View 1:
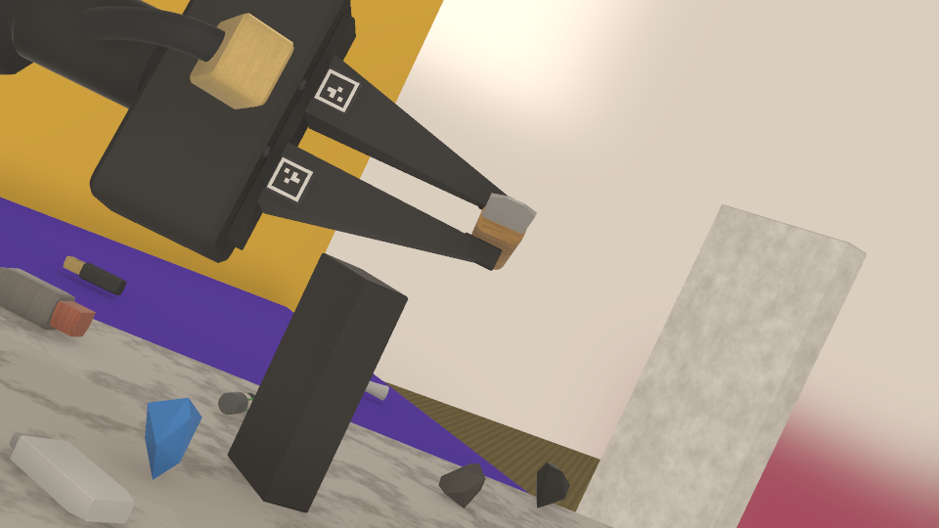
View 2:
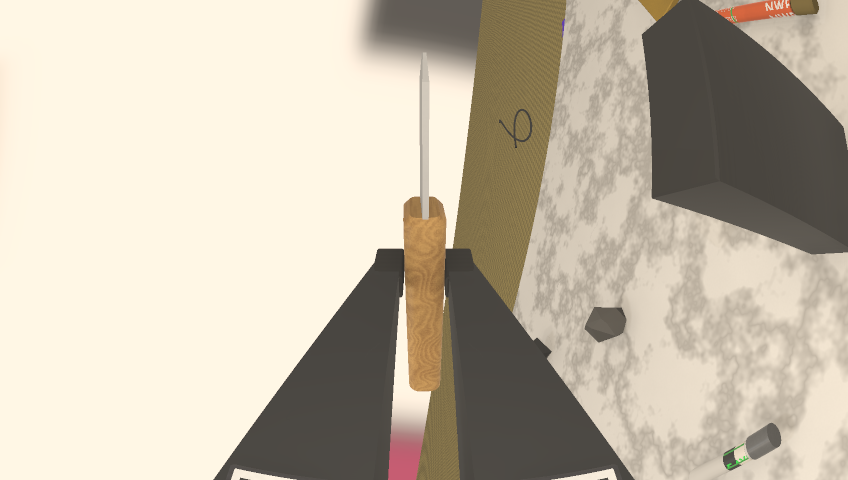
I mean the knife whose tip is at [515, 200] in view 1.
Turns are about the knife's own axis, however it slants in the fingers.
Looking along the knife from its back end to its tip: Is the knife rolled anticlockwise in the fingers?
No
